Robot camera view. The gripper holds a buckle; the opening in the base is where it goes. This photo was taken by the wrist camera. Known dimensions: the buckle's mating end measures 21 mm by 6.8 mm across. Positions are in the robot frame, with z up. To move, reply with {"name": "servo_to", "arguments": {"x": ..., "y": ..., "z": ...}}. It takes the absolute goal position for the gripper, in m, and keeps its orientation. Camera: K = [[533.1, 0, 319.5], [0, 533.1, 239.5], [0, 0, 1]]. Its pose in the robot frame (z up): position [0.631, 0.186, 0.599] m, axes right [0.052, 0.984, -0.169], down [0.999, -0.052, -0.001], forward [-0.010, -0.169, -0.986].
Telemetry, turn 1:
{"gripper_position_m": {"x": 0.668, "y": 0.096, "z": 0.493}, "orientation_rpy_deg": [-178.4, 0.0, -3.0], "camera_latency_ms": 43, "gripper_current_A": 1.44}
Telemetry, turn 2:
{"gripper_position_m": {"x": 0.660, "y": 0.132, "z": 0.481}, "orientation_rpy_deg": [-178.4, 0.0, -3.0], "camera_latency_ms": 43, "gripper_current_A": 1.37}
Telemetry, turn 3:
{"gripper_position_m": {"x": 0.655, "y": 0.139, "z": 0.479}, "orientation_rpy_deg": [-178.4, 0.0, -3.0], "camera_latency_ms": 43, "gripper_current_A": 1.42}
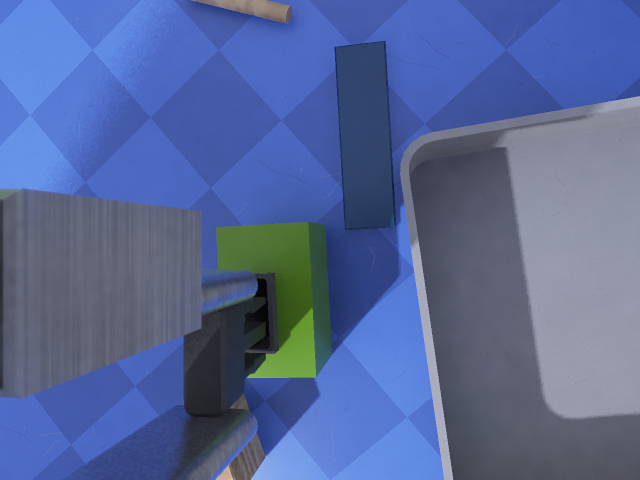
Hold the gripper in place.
{"name": "servo_to", "arguments": {"x": 0.655, "y": 0.139, "z": 0.479}}
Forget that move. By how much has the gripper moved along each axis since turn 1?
{"x": -0.013, "y": 0.043, "z": -0.014}
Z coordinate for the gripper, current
0.479
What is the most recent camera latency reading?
43 ms
